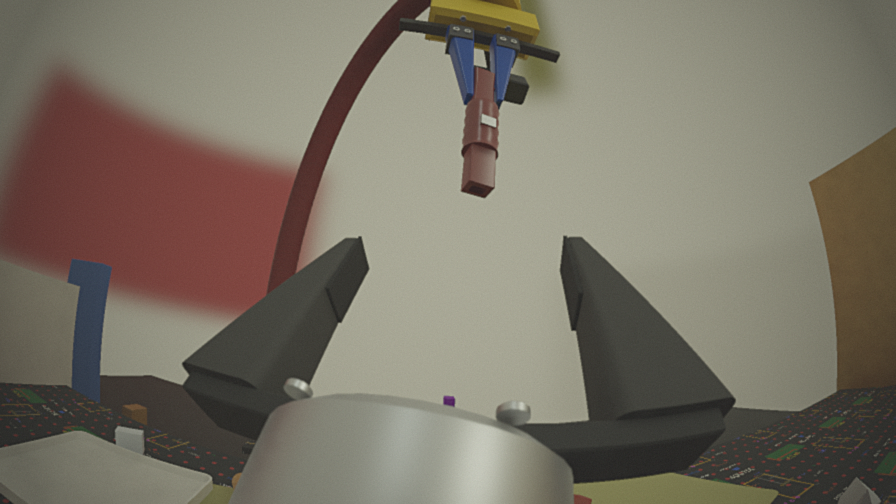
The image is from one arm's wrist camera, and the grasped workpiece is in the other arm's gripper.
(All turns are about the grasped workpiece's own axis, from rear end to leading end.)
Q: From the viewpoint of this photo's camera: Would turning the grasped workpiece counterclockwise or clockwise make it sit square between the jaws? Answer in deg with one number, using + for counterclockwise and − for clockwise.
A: 9

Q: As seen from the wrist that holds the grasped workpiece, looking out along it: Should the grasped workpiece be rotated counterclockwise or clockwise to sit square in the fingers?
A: Clockwise
